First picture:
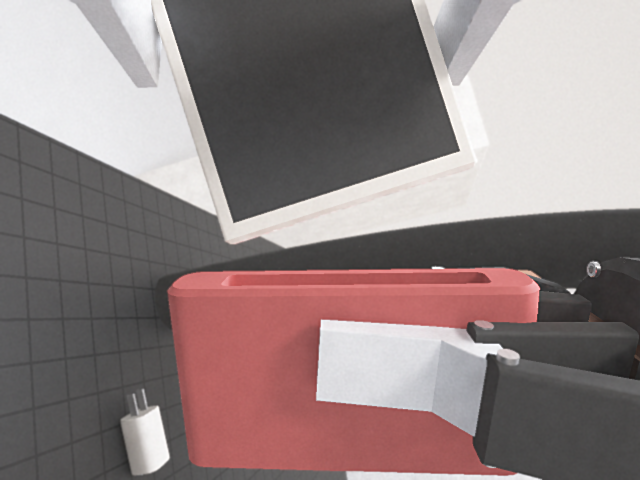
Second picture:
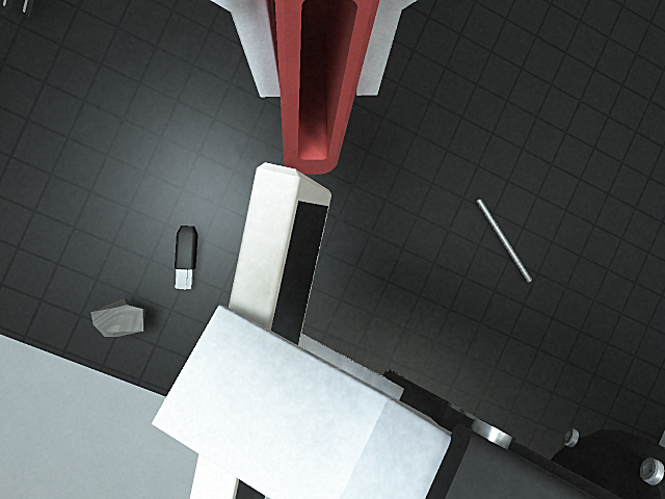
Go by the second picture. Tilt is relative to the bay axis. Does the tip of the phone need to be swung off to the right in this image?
No.

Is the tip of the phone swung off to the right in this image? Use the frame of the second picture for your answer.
Yes.

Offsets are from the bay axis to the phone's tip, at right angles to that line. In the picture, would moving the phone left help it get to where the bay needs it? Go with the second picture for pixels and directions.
No

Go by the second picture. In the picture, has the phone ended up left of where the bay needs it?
Yes

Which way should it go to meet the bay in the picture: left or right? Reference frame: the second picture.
Right

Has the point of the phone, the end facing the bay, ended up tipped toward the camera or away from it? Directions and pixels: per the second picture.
Toward the camera

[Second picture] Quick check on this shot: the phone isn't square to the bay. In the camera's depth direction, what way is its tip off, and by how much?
Toward the camera, 16°

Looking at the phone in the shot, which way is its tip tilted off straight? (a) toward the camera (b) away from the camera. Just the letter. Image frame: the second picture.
a
